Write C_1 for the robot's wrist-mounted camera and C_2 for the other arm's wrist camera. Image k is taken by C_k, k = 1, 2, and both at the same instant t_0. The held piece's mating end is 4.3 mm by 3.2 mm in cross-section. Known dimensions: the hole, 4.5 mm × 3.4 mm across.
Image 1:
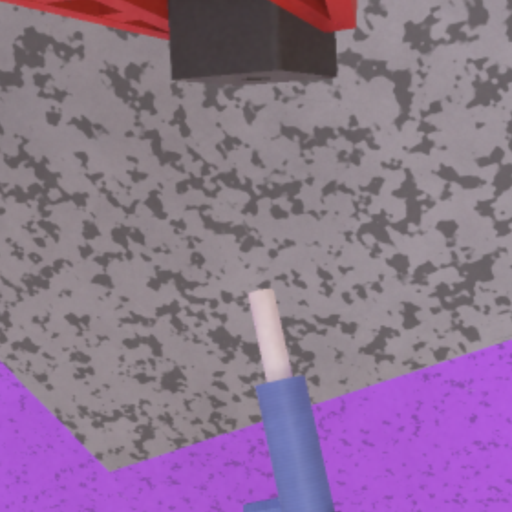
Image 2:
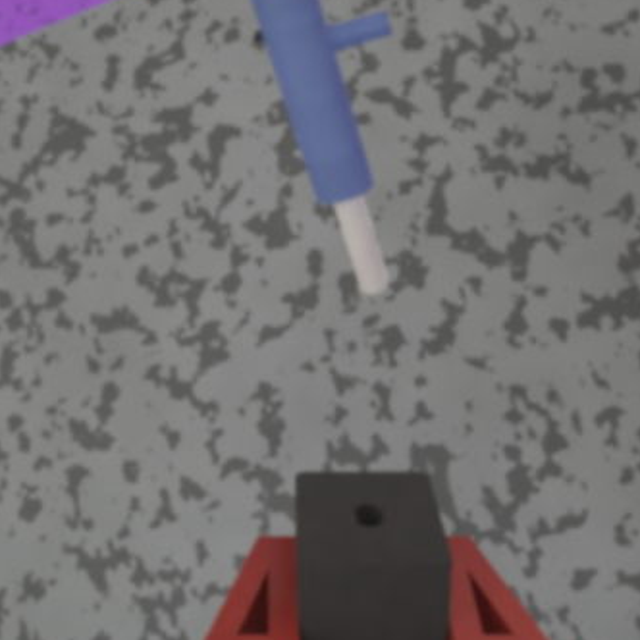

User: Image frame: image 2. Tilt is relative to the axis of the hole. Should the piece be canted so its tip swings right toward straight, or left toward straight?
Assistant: Left
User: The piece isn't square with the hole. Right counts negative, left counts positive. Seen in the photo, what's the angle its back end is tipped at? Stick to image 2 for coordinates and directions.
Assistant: 16°
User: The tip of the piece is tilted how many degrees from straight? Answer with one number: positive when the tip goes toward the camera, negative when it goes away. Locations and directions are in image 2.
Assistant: -12°
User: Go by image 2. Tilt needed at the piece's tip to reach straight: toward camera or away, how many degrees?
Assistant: Toward, 12°
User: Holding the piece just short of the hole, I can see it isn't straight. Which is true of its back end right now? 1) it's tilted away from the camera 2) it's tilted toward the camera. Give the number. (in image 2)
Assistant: 2
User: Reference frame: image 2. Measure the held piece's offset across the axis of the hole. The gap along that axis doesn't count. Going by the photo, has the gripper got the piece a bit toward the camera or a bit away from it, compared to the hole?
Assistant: A bit toward the camera, 1.4 mm.
